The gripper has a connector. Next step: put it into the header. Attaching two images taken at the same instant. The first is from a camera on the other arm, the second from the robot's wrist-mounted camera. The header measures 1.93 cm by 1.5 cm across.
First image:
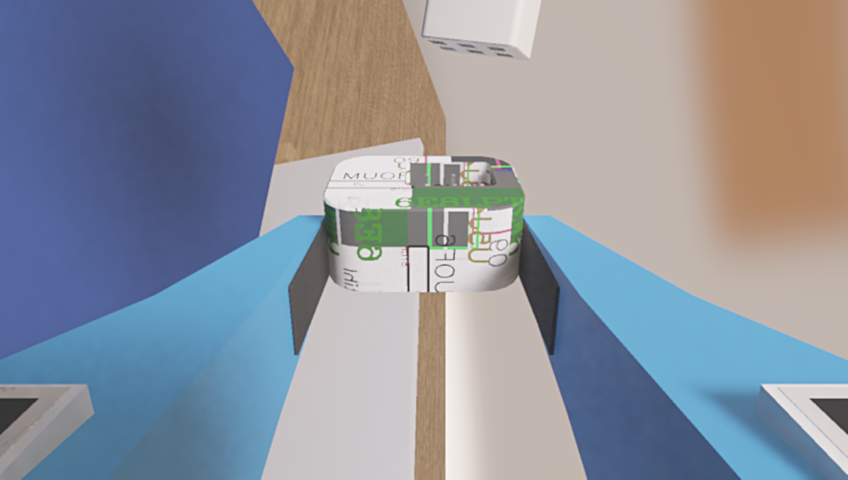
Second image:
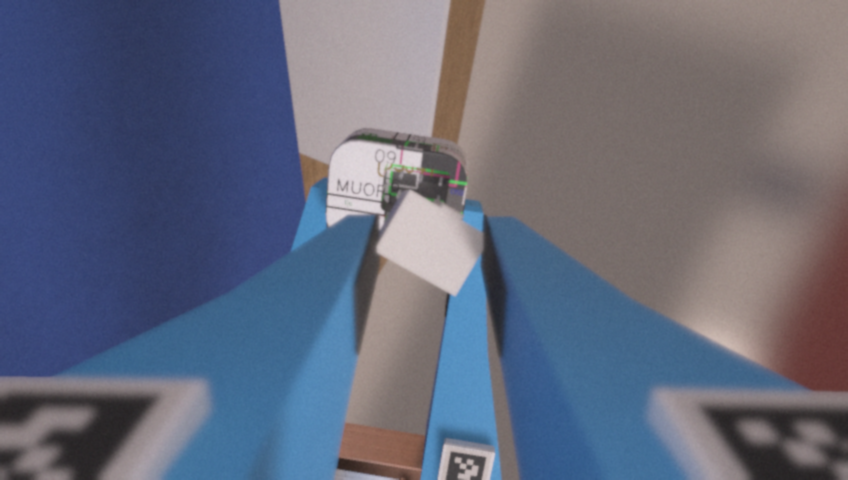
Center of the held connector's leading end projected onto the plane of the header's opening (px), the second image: (429, 199)
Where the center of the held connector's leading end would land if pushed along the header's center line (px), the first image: (471, 176)

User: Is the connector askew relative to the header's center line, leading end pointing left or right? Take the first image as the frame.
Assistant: Left

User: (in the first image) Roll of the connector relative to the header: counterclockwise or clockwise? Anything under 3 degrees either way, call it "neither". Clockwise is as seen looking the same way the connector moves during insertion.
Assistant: Clockwise

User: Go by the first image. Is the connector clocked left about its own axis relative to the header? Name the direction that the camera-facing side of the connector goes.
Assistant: Yes

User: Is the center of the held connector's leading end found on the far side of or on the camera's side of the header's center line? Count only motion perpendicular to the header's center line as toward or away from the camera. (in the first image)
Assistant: Camera's side

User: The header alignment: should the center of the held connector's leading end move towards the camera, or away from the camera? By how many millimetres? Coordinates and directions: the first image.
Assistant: 1.3 mm away
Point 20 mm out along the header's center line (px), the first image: (451, 80)

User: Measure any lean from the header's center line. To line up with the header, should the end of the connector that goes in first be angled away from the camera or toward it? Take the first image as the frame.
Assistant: away

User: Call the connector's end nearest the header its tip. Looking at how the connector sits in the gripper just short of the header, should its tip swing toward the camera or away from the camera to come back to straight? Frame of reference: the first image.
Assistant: Its tip should swing 16° away from the camera.
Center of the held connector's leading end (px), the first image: (476, 49)
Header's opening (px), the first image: (449, 173)
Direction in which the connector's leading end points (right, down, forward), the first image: [-0.17, 0.97, 0.19]
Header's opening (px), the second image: (414, 191)
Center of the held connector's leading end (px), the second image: (421, 231)
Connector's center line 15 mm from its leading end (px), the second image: (429, 240)

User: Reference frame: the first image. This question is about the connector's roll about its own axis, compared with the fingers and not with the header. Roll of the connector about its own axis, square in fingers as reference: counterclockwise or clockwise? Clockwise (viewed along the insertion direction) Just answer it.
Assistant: Clockwise
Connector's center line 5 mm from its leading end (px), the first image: (481, 22)
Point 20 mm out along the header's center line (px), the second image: (407, 214)

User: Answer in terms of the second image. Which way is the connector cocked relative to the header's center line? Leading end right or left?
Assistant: Left

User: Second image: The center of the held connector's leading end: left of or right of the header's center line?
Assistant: Right
